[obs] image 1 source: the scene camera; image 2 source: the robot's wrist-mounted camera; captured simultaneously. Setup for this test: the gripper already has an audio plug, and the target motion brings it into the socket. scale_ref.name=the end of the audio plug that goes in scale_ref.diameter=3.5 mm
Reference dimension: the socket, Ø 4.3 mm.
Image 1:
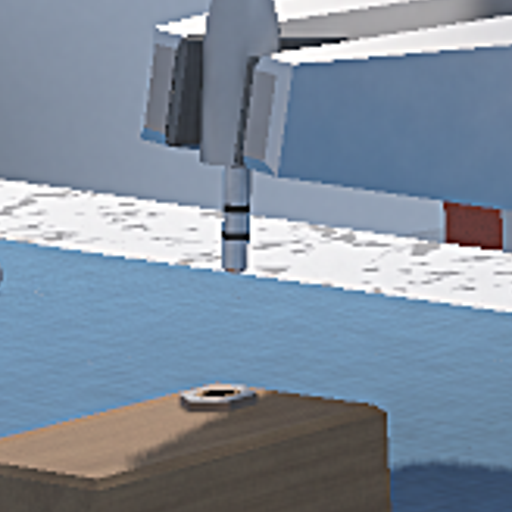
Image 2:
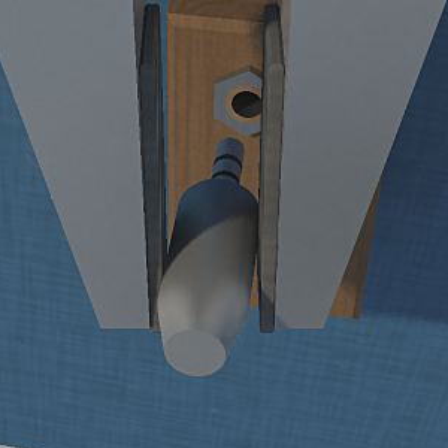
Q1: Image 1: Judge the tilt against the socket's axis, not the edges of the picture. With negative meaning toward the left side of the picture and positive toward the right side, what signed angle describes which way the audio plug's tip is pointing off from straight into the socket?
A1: -5°
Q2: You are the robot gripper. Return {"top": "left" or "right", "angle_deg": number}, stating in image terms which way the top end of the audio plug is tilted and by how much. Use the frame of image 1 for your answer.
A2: {"top": "right", "angle_deg": 5}
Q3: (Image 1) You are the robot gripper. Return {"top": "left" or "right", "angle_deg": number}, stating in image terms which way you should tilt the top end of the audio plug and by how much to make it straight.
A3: {"top": "left", "angle_deg": 5}
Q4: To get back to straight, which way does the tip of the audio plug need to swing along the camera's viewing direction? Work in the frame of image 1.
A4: Away from the camera
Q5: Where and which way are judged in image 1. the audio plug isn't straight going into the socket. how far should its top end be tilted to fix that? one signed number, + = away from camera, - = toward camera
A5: -2°
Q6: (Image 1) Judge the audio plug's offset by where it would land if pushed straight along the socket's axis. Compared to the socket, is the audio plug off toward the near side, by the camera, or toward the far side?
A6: Toward the far side, 3 mm.
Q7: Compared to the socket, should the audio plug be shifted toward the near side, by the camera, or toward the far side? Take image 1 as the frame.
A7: Toward the near side, 3 mm.
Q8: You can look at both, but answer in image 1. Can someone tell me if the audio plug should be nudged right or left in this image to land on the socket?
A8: It should be nudged left.
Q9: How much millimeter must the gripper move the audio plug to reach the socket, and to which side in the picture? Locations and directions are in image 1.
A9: 3 mm to the left
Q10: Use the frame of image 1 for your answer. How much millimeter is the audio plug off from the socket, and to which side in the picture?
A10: 3 mm to the right
